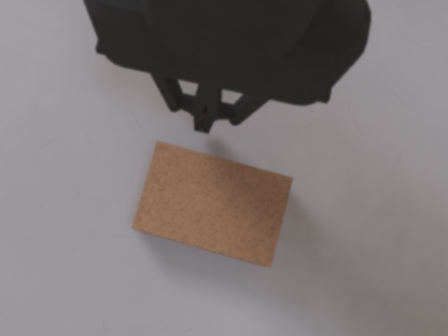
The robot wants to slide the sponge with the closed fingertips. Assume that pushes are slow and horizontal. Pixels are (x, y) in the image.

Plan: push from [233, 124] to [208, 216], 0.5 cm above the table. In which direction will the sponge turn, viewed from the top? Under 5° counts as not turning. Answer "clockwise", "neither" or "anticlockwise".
neither
